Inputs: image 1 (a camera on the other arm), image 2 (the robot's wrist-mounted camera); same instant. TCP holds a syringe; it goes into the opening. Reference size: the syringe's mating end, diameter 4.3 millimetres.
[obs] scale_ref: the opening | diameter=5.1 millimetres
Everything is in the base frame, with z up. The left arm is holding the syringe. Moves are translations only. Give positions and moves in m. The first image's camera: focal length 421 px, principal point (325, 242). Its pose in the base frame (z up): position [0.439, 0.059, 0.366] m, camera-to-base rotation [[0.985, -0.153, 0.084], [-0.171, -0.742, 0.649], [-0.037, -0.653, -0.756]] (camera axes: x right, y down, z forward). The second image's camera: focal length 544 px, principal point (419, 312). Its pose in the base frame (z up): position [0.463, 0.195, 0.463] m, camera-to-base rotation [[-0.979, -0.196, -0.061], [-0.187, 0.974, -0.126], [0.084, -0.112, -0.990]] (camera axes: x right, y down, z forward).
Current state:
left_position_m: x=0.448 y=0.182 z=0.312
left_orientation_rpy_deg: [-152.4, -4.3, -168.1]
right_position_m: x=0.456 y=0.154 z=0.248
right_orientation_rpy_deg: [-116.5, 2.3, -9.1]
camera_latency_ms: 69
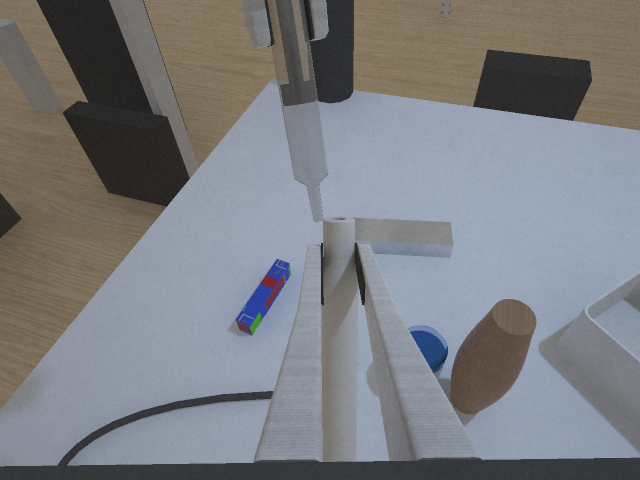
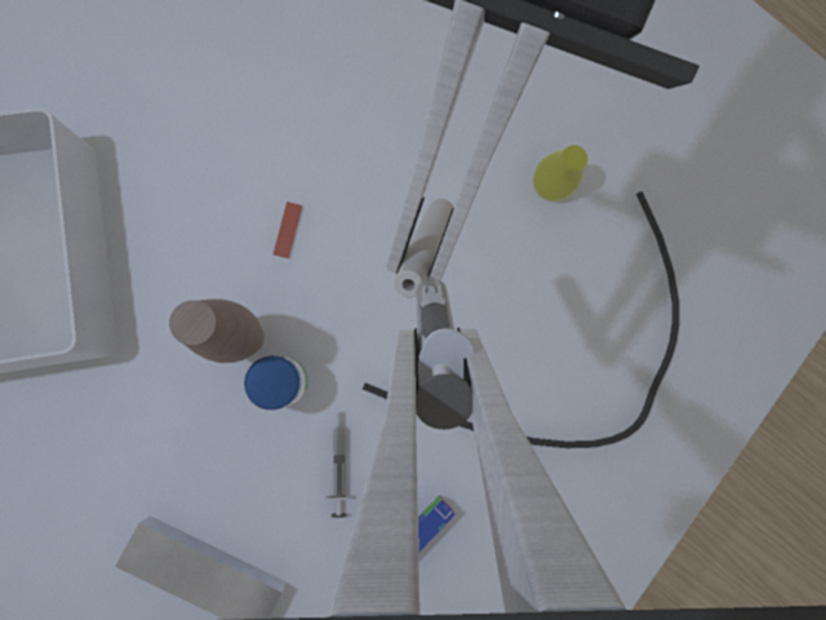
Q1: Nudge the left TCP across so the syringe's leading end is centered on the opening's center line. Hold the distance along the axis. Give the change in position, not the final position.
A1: x=0.008 y=0.003 z=-0.003
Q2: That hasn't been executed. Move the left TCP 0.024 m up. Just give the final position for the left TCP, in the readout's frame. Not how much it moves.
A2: x=0.448 y=0.182 z=0.336
